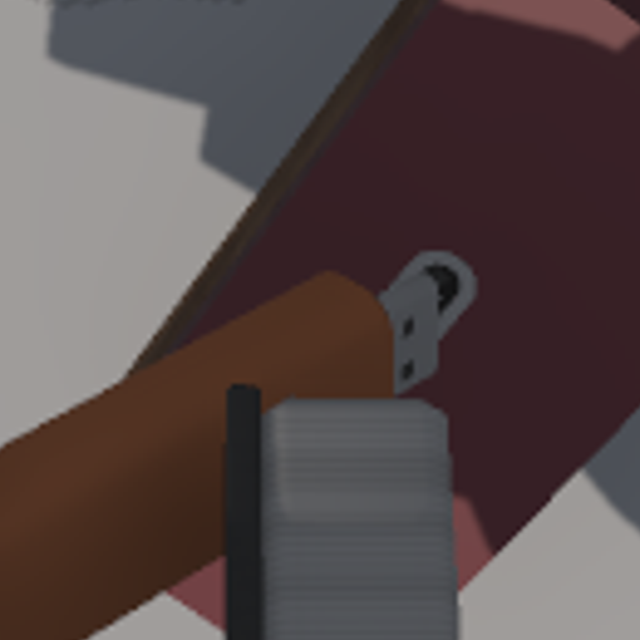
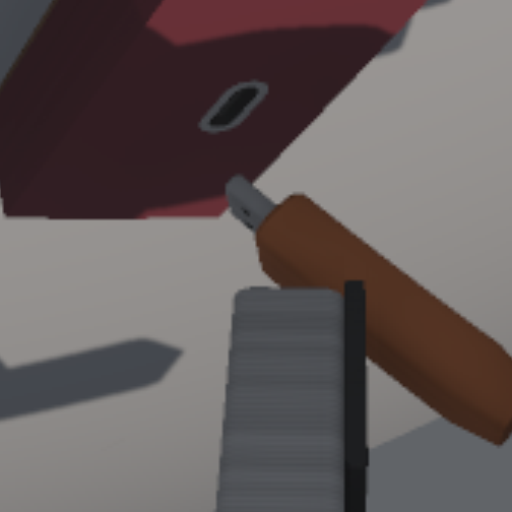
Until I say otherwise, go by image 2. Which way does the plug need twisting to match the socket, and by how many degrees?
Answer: Clockwise, 31°

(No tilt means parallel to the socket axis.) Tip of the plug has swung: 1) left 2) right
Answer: 1

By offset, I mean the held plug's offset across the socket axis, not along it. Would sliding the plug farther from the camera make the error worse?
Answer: Yes

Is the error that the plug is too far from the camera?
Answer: Yes

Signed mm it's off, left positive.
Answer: 2.7 mm

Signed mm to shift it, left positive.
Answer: -2.7 mm

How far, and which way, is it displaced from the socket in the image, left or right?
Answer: 2.7 mm left

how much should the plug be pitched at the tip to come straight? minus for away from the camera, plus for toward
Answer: +2°

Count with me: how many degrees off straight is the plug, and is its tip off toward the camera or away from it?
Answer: 2 degrees, away from the camera.
